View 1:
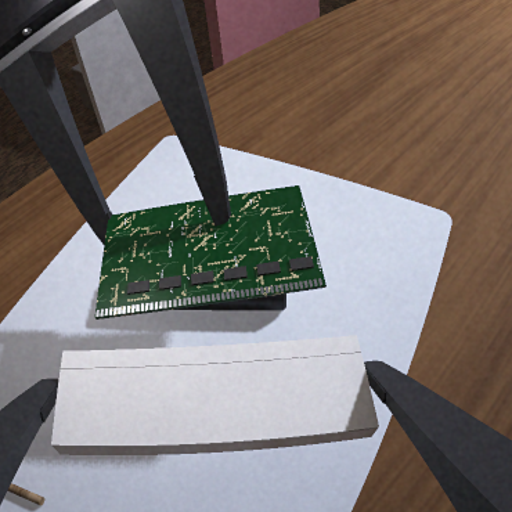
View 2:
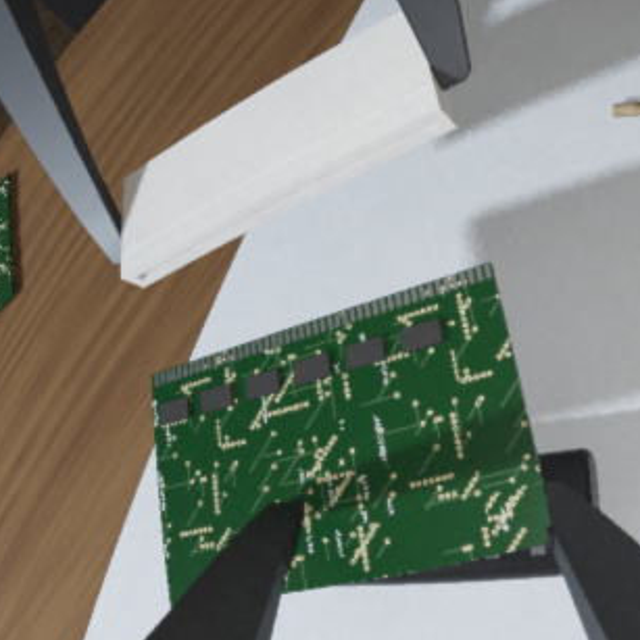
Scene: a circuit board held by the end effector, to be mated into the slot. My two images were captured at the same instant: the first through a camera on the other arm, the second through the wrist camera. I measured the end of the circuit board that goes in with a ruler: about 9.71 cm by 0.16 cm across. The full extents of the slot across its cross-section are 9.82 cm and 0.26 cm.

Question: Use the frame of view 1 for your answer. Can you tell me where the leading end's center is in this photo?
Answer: (207, 303)

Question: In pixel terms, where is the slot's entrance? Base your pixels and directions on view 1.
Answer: (210, 352)

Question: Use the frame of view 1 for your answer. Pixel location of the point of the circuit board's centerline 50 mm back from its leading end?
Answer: (203, 219)

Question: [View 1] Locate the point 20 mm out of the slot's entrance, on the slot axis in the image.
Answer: (207, 306)

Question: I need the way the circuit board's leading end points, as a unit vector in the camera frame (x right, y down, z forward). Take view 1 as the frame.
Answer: [0.06, 0.75, -0.66]

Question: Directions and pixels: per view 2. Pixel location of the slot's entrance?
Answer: (267, 208)

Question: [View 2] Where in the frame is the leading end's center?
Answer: (303, 324)

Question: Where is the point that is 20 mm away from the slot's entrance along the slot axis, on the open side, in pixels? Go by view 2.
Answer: (273, 277)

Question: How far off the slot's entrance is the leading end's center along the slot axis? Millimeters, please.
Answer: 29 mm

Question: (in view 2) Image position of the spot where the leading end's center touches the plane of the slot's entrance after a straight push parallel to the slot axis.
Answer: (292, 224)

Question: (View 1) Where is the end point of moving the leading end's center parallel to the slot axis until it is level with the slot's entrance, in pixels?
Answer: (211, 366)

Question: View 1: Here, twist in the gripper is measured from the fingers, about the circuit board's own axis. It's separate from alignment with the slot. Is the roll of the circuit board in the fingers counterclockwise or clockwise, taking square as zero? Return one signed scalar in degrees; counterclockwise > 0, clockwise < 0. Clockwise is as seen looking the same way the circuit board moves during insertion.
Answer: 20.3

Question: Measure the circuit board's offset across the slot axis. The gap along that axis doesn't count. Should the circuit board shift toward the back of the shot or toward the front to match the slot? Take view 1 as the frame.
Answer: Toward the front

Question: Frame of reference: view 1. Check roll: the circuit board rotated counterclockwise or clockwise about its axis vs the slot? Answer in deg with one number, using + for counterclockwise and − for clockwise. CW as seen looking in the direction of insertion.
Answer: -8.2

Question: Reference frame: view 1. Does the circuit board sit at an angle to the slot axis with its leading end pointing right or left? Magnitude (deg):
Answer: 0.0°

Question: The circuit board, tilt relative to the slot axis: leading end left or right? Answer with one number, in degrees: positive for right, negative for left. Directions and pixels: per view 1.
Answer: 0.0

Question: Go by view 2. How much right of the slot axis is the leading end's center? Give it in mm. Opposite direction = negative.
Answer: 6

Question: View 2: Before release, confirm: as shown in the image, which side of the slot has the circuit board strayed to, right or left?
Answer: Right
